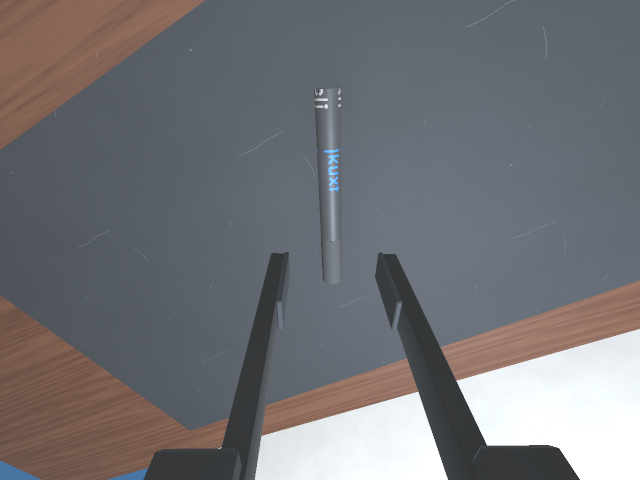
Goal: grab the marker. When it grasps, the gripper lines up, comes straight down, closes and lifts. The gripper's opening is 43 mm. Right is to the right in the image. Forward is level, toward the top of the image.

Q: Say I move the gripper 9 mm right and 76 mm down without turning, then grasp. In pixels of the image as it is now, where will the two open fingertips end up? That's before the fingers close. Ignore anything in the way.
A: (309, 205) and (367, 206)

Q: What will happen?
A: It's held firmly, and lifts cleanly.

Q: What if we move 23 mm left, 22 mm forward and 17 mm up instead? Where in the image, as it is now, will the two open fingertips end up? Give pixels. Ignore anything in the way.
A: (224, 242) and (332, 242)

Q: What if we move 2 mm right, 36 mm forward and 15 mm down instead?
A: (292, 183) and (382, 184)
